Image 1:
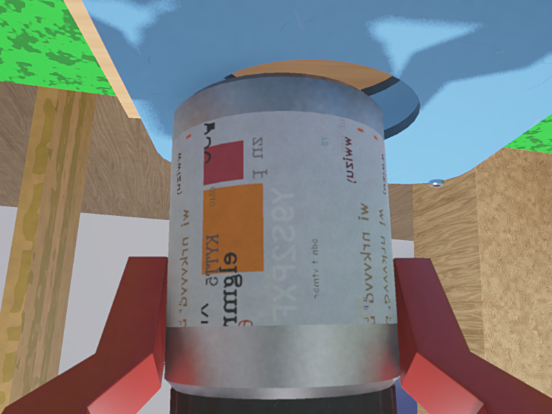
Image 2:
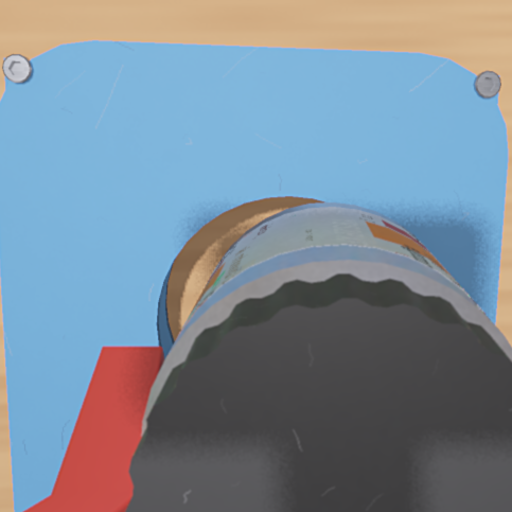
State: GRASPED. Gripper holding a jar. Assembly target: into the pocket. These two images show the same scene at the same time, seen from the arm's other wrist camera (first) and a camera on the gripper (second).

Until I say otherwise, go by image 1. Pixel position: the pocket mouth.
x=310, y=114

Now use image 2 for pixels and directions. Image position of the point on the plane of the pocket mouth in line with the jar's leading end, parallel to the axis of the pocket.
x=326, y=323

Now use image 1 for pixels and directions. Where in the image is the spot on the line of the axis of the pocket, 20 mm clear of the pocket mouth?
x=308, y=192

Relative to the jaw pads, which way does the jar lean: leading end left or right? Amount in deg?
left, 1°

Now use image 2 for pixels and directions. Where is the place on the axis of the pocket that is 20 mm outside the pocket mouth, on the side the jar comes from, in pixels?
x=292, y=355

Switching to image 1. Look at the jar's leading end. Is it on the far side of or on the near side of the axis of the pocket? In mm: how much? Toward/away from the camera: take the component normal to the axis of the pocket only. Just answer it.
near side, 0.4 mm

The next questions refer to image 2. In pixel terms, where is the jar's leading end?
x=327, y=325

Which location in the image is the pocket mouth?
x=287, y=324

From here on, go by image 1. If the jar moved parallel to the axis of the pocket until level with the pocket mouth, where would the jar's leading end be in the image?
x=277, y=112

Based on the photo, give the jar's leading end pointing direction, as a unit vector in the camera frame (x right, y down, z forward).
[-0.02, -0.97, 0.23]

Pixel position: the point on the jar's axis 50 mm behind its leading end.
x=281, y=328

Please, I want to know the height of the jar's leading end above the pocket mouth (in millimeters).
1.5 mm

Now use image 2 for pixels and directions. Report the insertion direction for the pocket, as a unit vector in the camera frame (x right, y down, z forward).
[-0.09, -0.21, 0.97]

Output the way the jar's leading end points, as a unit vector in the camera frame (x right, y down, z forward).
[-0.03, -0.20, 0.98]

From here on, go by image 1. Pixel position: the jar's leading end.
x=277, y=118

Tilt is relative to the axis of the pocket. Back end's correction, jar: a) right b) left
b
